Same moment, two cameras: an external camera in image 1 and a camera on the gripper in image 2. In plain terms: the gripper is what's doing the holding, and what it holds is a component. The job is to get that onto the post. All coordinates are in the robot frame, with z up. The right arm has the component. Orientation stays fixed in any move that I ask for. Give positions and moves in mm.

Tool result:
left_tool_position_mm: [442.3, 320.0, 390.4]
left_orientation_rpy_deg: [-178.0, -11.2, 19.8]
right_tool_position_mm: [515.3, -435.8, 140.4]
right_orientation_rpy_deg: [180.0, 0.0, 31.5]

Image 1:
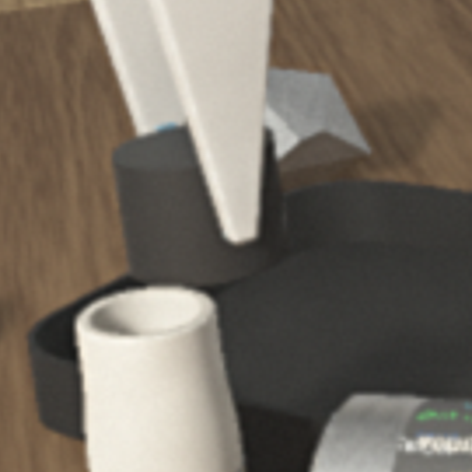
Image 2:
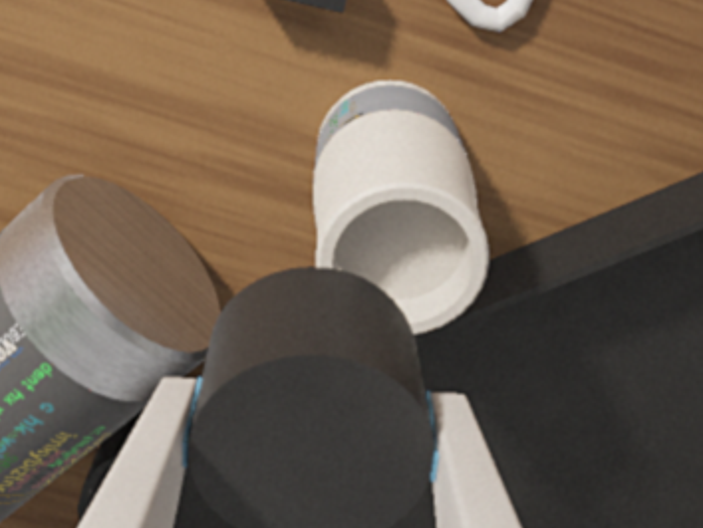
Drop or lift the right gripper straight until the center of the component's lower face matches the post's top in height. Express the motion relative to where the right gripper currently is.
[0.0, 0.0, -17.0]

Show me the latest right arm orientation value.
[180.0, 0.0, 31.5]

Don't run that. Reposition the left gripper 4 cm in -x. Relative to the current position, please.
[-40.0, 0.0, 0.0]
